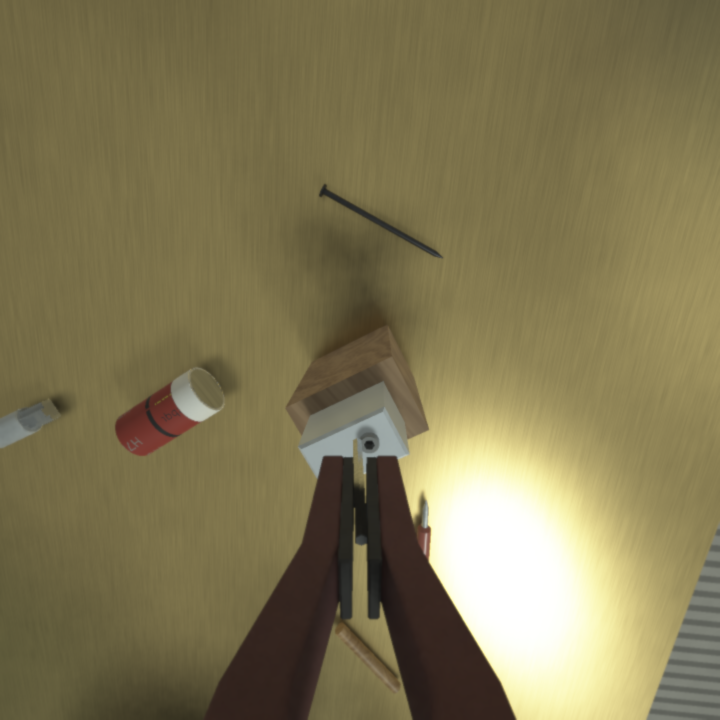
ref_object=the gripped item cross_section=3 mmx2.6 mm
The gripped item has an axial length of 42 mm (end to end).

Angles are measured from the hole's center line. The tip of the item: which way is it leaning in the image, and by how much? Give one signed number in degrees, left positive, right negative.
4°

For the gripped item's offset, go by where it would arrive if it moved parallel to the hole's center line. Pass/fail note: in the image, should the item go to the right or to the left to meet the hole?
To the right

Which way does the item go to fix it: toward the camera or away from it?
Away from the camera, 3.2 mm.

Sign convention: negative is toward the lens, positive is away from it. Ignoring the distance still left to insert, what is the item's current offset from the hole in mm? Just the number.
-3.2

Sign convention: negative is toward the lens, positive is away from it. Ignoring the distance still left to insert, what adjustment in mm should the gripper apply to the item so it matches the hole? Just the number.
3.2
